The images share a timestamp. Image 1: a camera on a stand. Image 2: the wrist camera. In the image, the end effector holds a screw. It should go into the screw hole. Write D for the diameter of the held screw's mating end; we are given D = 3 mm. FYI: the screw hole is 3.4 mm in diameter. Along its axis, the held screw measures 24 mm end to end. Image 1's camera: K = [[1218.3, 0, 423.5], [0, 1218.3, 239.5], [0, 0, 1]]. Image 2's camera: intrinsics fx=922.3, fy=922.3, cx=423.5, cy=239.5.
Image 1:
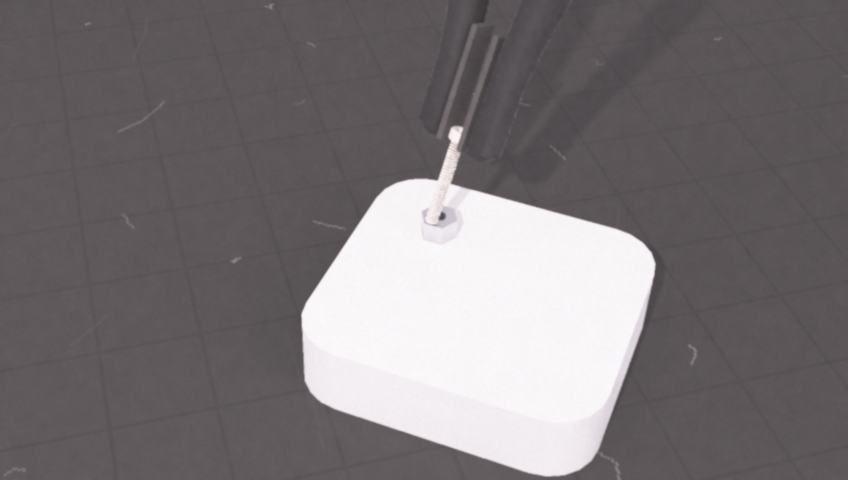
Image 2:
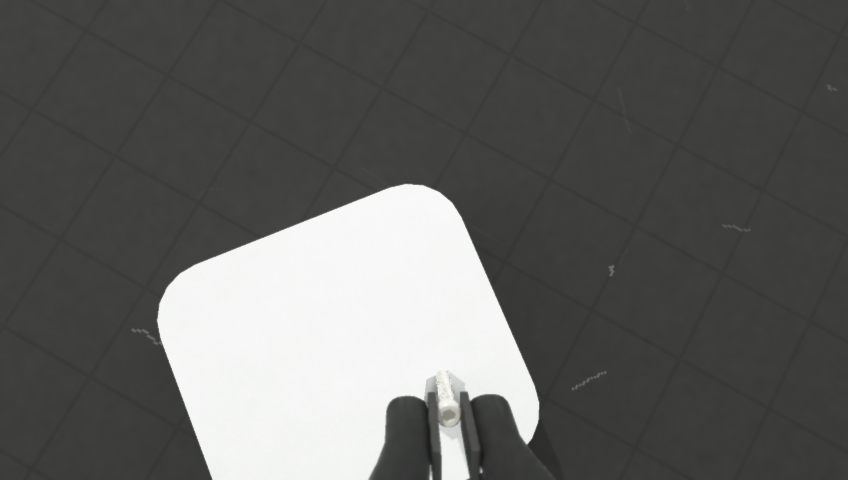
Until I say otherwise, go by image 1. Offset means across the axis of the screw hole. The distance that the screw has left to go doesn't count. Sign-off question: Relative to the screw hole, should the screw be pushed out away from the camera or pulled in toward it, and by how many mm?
Out away from the camera, 2.8 mm
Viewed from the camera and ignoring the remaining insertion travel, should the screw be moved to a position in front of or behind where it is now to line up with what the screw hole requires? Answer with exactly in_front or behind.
behind
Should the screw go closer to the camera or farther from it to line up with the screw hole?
Farther
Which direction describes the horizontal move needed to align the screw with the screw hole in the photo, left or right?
Right
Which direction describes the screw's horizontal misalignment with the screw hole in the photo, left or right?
Left
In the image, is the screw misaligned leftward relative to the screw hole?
Yes
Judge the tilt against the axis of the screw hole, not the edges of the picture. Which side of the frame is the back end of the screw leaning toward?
Right
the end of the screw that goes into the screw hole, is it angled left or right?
left
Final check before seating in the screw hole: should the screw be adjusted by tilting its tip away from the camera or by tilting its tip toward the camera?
It should be adjusted by tilting its tip 15° away from the camera.
